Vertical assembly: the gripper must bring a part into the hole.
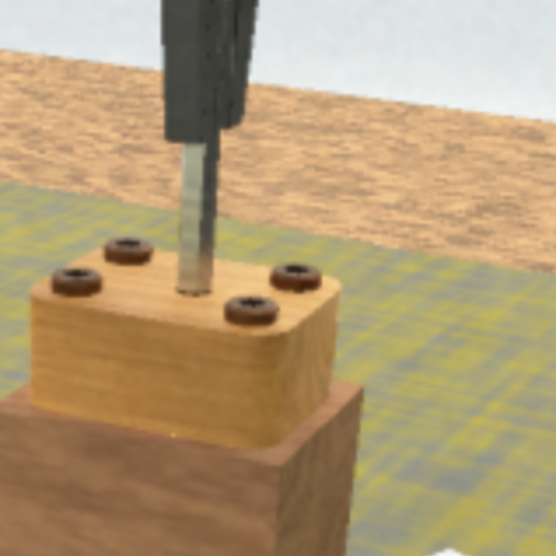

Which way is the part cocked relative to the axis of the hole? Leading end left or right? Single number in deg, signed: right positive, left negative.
0

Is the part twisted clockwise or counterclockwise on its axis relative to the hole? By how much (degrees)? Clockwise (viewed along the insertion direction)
Hard to tell from this view: somewhere between 33° clockwise and 10° counterclockwise. A closer look or another angle would help.
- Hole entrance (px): [193, 290]
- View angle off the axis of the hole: 73°

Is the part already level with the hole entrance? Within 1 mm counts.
Yes
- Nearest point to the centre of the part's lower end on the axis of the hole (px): [193, 289]
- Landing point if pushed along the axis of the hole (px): [193, 290]
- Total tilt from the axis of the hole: 0°
